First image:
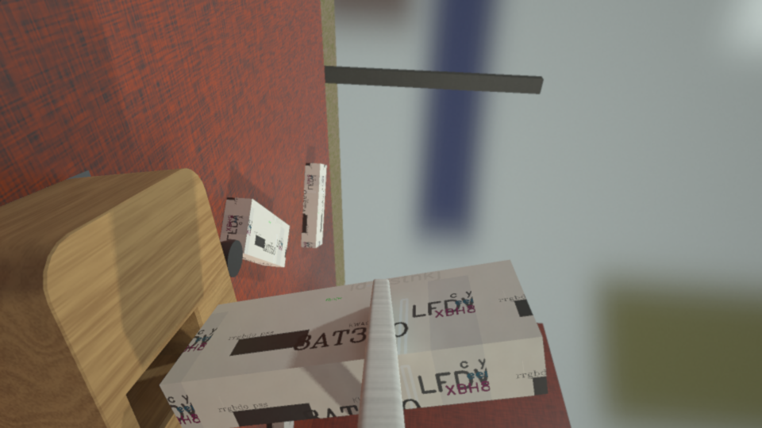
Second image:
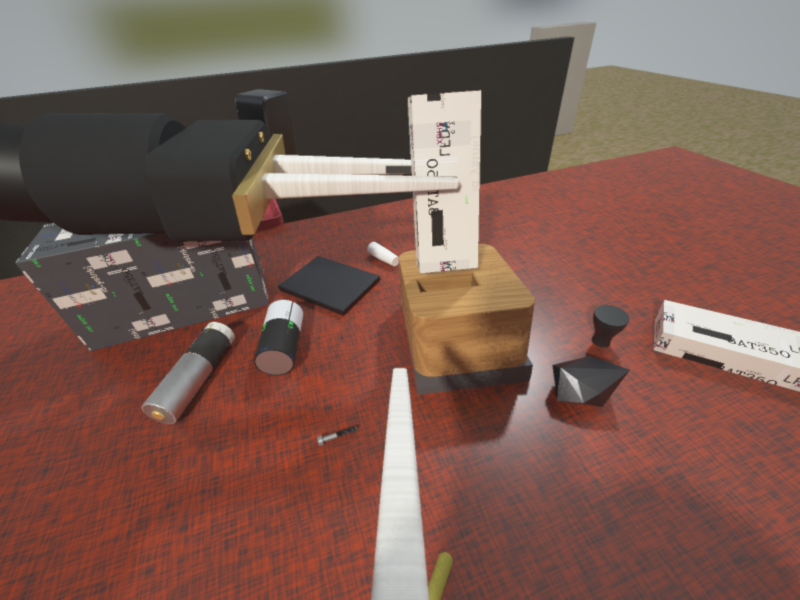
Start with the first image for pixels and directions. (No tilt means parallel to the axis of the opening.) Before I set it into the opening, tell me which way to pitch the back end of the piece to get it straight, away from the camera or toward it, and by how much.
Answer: Away from the camera by 4°
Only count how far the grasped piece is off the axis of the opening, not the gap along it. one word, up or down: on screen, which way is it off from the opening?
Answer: up
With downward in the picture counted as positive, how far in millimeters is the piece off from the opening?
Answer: -2 mm
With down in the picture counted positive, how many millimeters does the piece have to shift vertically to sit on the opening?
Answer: 2 mm
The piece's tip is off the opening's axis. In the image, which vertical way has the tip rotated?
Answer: Down
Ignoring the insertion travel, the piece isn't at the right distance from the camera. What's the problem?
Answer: It's too close to the camera.
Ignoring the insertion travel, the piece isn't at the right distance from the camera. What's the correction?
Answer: Move it farther from the camera.
